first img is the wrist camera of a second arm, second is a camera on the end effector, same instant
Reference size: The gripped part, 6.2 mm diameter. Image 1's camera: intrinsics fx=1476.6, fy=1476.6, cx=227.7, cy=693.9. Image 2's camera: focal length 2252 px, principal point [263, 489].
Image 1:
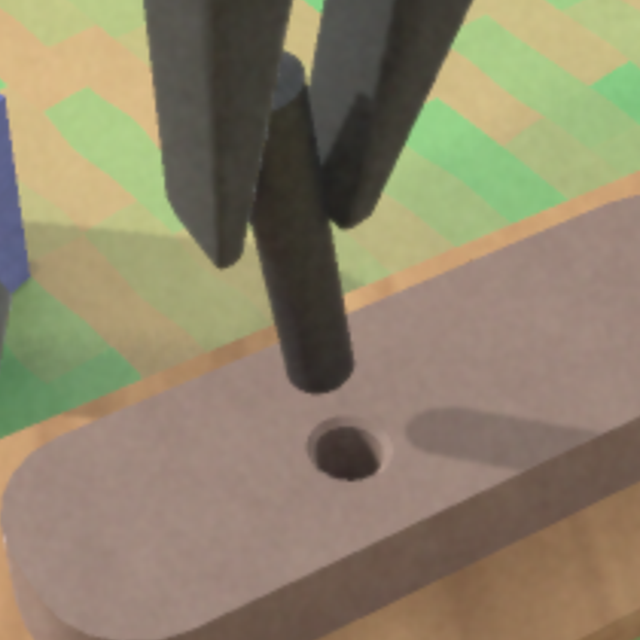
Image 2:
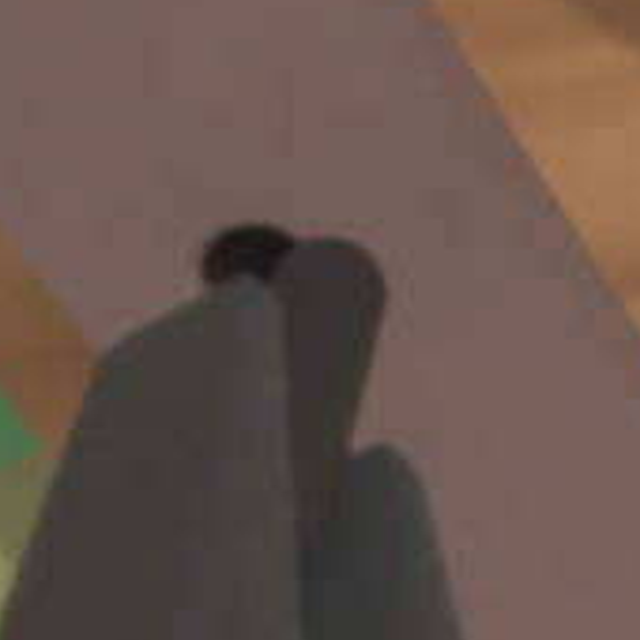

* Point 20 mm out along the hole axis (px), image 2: [244, 489]
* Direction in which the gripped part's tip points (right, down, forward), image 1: [0.18, 0.42, 0.89]
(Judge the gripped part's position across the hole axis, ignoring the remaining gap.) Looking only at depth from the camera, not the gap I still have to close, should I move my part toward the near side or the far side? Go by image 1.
Toward the near side.
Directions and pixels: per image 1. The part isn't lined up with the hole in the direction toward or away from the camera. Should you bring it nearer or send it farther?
Nearer
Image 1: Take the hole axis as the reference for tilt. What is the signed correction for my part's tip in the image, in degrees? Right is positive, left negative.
-10°
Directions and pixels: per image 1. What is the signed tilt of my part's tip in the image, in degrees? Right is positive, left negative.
10°
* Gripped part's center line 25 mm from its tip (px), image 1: [277, 159]
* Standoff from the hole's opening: 6.4 mm
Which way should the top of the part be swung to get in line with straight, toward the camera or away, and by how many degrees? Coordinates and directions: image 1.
Away from the camera, 7°
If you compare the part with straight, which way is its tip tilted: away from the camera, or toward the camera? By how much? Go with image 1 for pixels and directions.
Away from the camera, 7 degrees
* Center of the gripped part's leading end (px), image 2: [329, 292]
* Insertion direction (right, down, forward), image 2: [0.03, -0.58, 0.82]
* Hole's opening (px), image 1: [349, 448]
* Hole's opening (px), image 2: [256, 282]
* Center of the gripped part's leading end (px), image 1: [320, 365]
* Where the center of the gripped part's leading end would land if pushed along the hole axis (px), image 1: [315, 413]
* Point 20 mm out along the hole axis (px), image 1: [369, 284]
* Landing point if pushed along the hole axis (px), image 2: [329, 233]
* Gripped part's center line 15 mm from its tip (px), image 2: [294, 398]
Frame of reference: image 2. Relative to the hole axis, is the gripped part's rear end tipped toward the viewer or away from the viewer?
Toward
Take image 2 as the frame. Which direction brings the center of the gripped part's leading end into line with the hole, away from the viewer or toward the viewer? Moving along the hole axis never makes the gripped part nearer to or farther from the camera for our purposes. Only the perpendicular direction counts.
Away
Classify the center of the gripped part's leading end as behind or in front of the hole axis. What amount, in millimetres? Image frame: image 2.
In front, 3.2 mm
